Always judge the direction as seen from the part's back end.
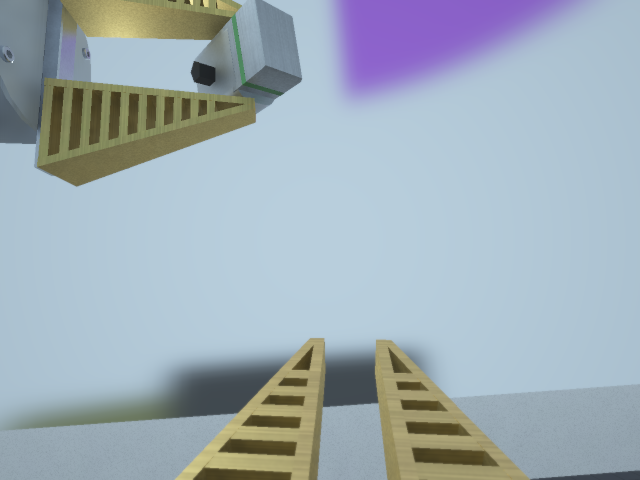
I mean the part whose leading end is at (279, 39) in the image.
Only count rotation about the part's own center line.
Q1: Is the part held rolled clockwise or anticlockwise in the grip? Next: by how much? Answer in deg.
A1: Clockwise, 10 degrees

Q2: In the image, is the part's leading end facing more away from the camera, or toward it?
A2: Toward

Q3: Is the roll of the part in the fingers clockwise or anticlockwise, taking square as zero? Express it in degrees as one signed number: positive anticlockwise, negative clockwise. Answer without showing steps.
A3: -10
